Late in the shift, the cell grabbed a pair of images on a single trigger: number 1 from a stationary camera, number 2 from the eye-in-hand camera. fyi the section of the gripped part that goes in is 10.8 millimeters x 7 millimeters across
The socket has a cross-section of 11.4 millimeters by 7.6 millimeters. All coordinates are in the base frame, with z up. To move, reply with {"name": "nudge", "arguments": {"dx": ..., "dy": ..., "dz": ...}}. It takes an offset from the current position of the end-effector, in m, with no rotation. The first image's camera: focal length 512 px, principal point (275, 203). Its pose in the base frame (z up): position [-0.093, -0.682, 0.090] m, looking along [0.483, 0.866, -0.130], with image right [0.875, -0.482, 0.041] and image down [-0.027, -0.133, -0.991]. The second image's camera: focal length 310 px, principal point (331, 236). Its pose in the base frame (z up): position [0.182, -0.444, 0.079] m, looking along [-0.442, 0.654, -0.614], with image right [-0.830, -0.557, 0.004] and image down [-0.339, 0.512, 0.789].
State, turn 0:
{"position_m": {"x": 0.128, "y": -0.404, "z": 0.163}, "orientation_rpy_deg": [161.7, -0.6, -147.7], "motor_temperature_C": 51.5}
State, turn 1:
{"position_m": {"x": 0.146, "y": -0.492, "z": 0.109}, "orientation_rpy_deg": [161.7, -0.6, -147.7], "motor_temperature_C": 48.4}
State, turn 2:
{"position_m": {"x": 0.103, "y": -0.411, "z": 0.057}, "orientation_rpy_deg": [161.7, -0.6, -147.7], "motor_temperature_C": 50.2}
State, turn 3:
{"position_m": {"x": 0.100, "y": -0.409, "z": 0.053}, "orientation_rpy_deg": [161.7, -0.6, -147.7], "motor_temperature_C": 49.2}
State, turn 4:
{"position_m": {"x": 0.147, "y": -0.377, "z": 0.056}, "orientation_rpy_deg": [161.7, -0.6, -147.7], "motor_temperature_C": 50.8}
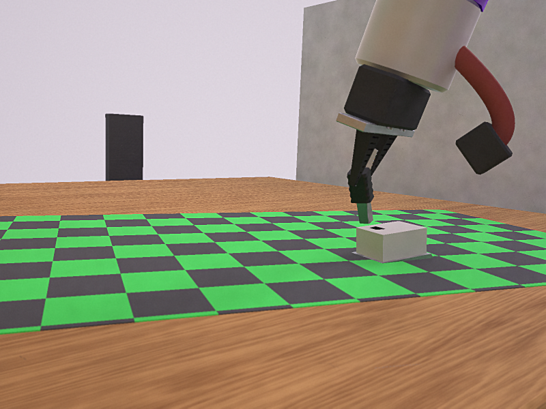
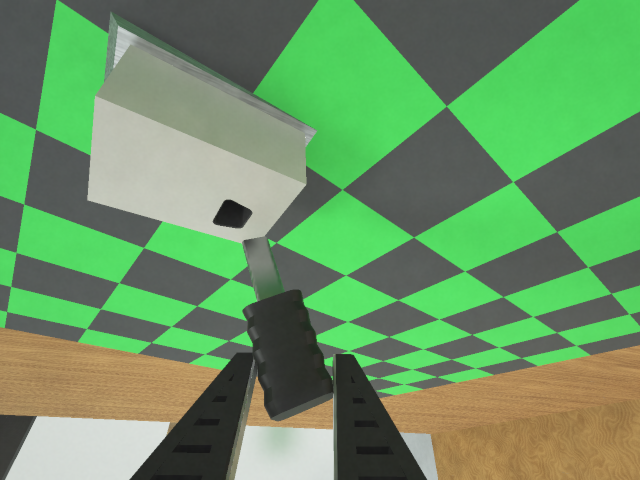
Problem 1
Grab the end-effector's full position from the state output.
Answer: {"x": 0.147, "y": -0.377, "z": 0.056}
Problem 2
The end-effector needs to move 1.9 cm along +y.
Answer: {"name": "nudge", "arguments": {"dx": 0.000, "dy": 0.019, "dz": 0.000}}
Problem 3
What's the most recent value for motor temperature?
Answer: 50.8 C
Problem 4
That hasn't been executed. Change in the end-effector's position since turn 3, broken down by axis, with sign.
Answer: {"x": 0.047, "y": 0.032, "z": 0.003}
